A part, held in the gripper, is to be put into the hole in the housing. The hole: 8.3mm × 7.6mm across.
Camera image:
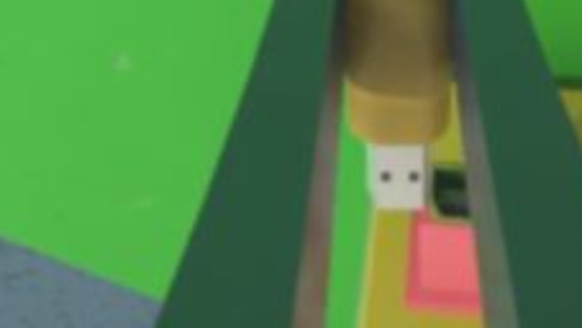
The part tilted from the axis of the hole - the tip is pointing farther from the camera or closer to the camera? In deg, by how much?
Closer, 3°
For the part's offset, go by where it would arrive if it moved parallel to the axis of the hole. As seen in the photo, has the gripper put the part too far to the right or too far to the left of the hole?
It has put it too far to the left.
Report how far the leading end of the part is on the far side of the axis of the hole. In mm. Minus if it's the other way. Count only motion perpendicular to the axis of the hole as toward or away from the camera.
-2.5
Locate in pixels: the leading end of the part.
[399, 186]
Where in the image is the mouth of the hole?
[463, 193]
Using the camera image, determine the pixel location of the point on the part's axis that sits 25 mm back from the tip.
[398, 32]
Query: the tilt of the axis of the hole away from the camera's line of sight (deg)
39°
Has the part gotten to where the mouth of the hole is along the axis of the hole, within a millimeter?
No
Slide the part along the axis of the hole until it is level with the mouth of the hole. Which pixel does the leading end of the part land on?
[400, 208]
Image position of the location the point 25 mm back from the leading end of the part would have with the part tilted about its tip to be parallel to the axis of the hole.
[396, 40]
